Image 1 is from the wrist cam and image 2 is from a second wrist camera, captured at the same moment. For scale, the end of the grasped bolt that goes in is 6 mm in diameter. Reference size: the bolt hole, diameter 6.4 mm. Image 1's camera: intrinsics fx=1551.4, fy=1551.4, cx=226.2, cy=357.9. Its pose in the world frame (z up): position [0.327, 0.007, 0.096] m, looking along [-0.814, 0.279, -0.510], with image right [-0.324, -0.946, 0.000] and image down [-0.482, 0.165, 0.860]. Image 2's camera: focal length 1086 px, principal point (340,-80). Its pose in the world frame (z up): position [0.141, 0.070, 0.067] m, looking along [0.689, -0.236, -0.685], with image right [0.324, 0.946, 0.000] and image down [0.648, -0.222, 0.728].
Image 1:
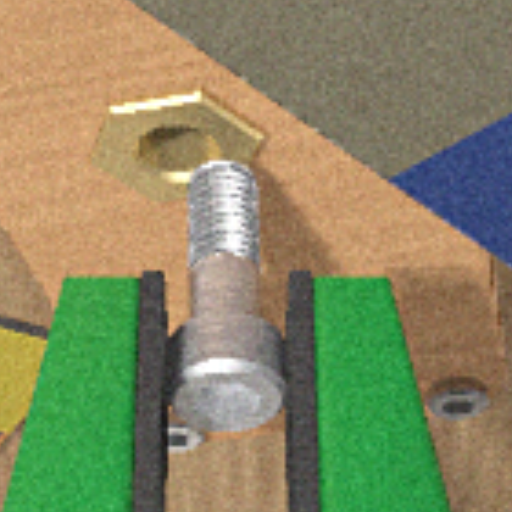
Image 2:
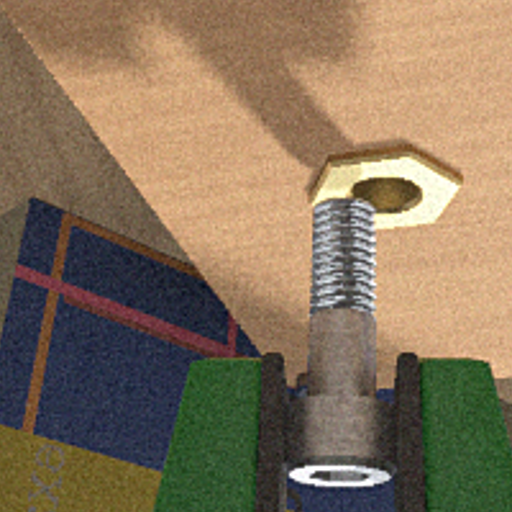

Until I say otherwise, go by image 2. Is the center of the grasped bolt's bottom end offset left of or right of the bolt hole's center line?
left
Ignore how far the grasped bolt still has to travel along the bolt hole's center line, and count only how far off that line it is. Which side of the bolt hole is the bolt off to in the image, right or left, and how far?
Left, 3.8 mm
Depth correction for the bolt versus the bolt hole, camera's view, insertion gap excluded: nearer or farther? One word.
farther
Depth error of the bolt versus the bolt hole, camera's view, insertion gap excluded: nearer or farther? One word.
nearer
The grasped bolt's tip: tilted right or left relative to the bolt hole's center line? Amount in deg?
right, 1°
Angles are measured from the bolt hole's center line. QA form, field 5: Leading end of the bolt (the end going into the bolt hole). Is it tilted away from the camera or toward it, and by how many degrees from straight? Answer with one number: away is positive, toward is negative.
-6°
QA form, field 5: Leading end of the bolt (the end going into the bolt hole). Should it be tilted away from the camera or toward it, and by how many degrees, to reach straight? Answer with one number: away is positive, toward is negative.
6°
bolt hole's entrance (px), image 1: (176,153)
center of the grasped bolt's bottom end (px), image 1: (222,182)
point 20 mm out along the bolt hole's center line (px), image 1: (172,359)
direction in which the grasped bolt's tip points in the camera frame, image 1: [-0.02, -0.81, 0.59]
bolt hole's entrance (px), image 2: (384,196)
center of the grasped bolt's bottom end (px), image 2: (344,208)
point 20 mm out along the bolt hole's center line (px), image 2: (391,416)
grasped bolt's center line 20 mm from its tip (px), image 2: (340,443)
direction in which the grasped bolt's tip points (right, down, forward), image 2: [0.02, -0.79, 0.61]
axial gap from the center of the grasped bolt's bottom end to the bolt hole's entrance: 2.0 mm
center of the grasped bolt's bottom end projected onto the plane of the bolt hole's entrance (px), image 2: (344,188)
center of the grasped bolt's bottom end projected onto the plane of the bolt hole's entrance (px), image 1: (222,163)
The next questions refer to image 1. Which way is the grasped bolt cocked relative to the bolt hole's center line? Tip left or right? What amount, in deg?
left, 1°
